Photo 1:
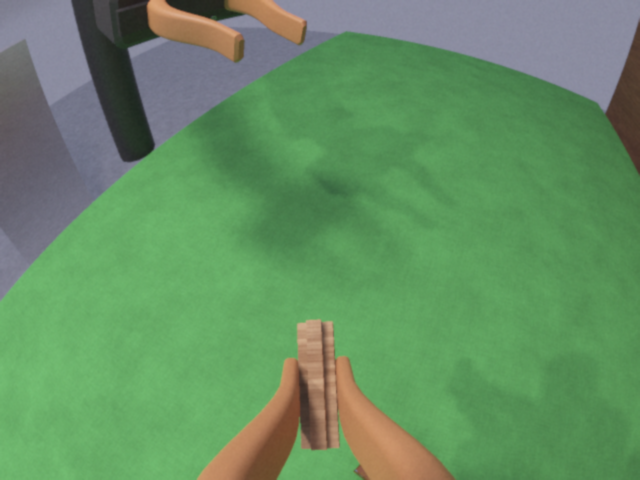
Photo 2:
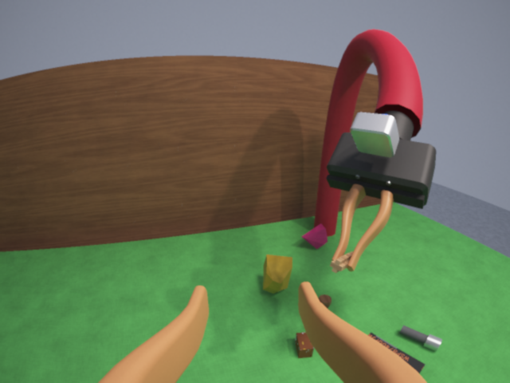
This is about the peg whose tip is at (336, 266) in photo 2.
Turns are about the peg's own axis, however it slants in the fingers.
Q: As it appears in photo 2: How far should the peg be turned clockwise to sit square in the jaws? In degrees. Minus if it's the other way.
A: -6

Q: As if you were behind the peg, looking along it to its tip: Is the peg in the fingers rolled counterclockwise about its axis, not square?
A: Yes

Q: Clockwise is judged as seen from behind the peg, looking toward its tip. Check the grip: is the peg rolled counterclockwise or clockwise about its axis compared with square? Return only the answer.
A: Counterclockwise
